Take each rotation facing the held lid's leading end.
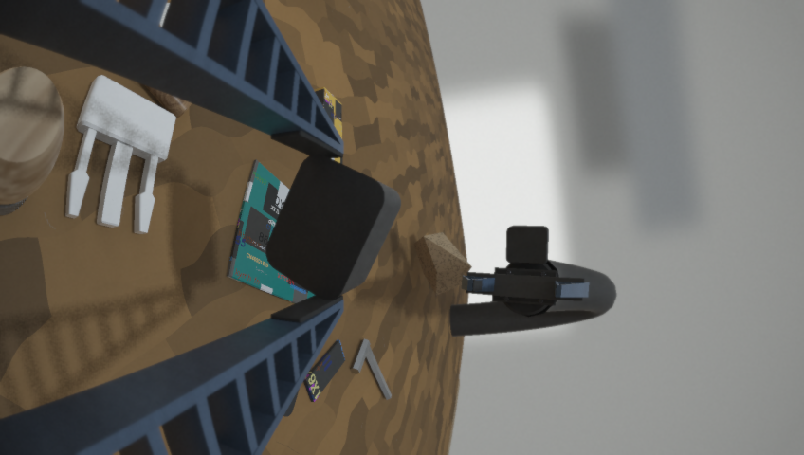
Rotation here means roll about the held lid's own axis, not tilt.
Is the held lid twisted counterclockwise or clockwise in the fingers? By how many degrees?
counterclockwise, 26°

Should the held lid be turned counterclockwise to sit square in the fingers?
no
